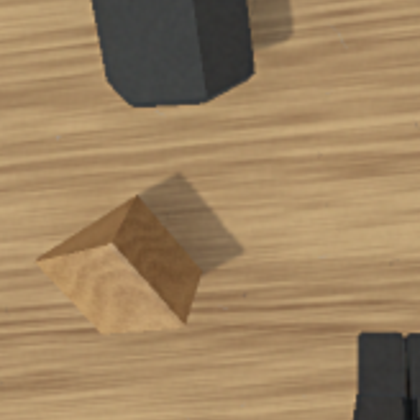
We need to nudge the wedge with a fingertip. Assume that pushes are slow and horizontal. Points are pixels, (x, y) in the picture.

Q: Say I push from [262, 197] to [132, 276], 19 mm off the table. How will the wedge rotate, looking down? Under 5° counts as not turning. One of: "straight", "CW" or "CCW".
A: straight

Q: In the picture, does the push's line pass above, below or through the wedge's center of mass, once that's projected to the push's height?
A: Through it

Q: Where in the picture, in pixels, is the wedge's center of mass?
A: [125, 273]

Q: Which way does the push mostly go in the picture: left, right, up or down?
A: left
